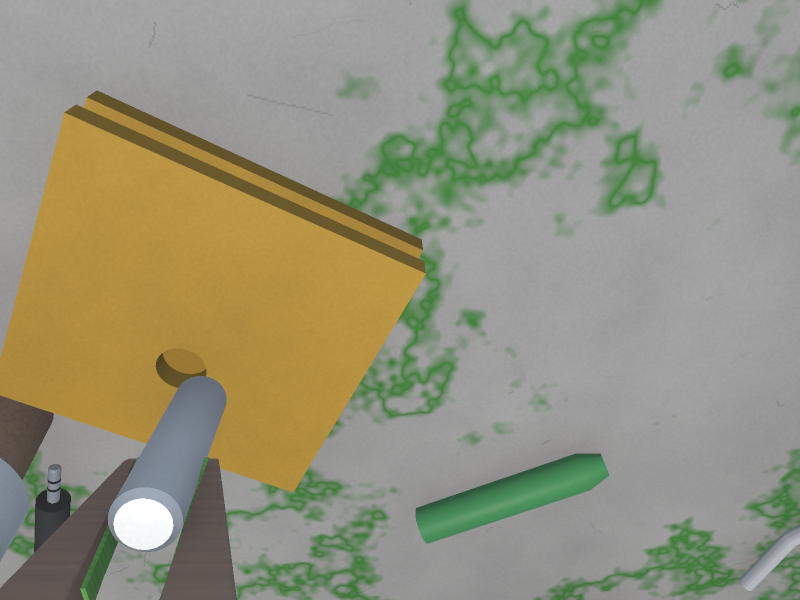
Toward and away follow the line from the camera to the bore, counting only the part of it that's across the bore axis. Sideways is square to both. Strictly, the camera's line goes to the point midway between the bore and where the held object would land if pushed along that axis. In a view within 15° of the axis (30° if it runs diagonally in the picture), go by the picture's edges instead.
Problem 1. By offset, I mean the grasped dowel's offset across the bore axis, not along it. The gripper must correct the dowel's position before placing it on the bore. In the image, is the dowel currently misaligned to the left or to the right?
To the right

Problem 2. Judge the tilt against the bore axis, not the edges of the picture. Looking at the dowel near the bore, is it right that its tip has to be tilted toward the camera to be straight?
Yes

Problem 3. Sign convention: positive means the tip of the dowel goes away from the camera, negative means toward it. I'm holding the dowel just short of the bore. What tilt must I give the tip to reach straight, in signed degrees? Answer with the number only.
-18
